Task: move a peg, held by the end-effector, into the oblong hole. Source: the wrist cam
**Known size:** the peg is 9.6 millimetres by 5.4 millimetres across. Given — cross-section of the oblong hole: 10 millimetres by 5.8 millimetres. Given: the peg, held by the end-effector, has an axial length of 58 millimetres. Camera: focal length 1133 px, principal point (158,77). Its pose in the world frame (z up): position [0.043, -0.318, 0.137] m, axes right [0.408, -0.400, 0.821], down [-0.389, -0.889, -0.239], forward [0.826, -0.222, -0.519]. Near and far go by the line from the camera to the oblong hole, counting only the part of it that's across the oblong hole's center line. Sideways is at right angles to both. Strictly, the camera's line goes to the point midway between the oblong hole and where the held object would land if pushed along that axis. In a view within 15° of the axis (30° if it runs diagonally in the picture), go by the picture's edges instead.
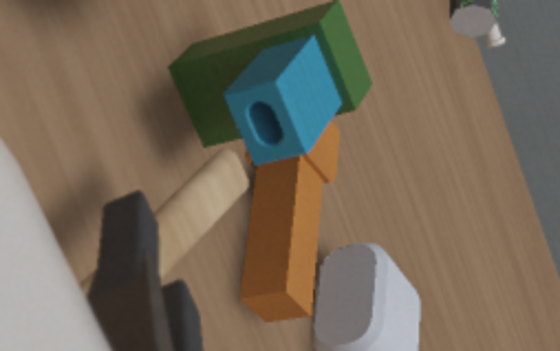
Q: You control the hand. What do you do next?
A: Swing the peg's back end 5° right and 6° towards the camera, pivoting on its tip. Shift the peg 1 mm away from the camera. Then slide it straight in.

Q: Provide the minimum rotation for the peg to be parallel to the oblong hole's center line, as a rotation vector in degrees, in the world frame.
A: [0, 8, 0]

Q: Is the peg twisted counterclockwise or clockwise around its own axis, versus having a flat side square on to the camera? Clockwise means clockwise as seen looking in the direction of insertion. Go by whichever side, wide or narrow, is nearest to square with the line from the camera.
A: Clockwise

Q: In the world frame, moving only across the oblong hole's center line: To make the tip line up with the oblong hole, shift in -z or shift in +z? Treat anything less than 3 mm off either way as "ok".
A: ok

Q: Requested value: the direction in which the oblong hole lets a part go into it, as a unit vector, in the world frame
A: [1.00, 0.00, 0.00]

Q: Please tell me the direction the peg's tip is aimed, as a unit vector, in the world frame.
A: [0.99, -0.01, 0.13]
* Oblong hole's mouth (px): (264,124)
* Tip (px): (231,170)
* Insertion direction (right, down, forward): [0.41, -0.39, 0.83]
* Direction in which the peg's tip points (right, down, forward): [0.52, -0.41, 0.75]
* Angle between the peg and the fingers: 35°
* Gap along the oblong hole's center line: 22 mm
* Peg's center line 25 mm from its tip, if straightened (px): (180,236)
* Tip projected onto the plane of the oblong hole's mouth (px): (268,123)
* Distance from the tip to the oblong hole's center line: 1 mm
